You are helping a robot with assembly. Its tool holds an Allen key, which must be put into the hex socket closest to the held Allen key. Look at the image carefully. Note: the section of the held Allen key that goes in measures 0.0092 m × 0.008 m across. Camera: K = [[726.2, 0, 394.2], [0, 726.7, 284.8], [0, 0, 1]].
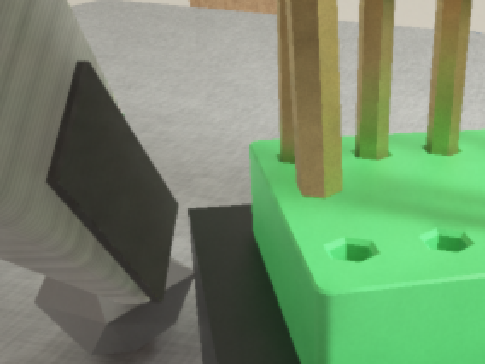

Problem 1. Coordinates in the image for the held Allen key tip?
(319, 190)

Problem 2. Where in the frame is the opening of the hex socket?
(351, 249)

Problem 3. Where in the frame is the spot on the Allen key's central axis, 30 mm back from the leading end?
(312, 30)

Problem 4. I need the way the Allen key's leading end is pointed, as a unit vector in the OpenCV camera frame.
[-0.01, 0.86, 0.52]

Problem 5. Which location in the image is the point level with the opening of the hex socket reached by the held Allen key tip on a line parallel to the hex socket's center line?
(319, 246)

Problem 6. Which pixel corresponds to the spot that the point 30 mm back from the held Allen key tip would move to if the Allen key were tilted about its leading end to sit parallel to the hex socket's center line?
(319, 29)

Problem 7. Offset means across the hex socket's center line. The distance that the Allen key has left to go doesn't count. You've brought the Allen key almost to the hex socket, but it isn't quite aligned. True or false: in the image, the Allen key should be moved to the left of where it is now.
False

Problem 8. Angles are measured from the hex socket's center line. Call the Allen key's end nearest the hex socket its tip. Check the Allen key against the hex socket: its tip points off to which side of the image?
Right

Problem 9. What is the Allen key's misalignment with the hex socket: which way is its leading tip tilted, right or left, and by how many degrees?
Right, 2 degrees
